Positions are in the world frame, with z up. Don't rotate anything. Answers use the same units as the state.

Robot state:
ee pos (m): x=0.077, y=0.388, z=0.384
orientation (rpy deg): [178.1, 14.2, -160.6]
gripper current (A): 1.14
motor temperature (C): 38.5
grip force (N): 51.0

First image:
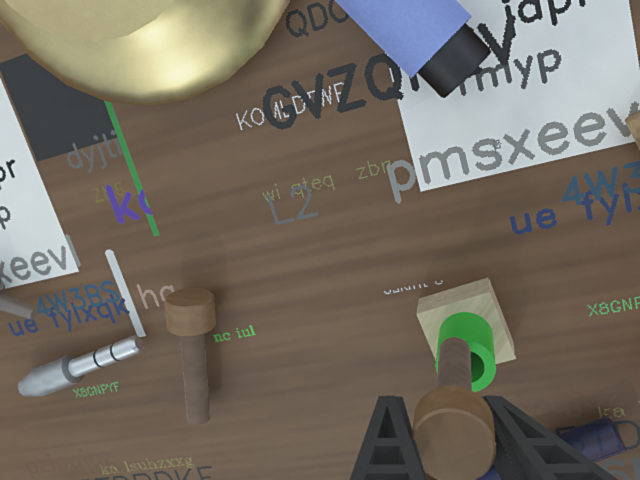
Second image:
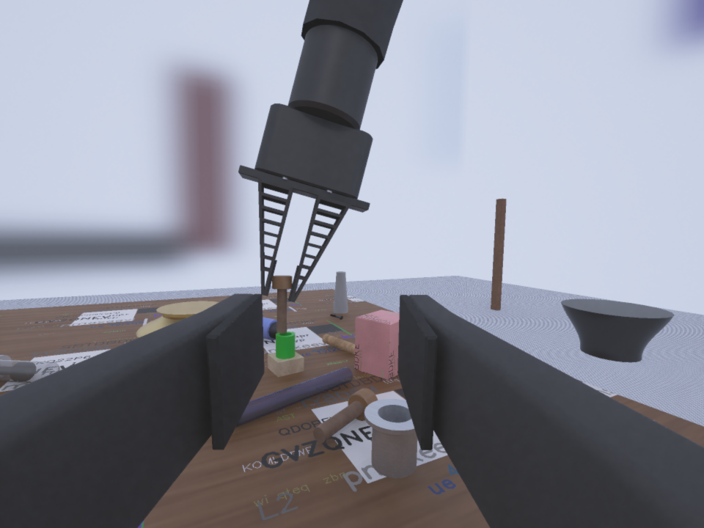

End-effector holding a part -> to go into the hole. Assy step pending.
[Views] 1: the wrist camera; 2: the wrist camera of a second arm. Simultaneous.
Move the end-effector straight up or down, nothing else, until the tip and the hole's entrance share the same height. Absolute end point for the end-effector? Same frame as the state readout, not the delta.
x=0.077, y=0.388, z=0.384
